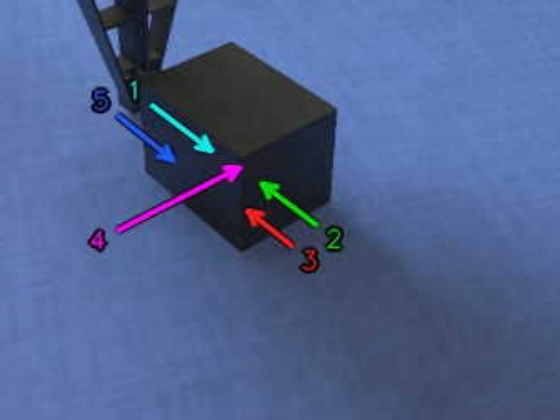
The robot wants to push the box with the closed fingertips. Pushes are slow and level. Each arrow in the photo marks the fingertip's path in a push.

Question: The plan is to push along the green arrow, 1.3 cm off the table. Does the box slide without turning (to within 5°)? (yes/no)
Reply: yes
